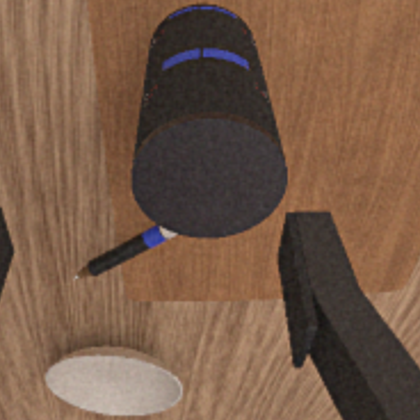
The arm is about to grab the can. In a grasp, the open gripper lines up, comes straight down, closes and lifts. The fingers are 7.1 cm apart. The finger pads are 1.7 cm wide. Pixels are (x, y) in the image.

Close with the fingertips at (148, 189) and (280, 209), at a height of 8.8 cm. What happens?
A finger catches its edge, and pushes it aside.
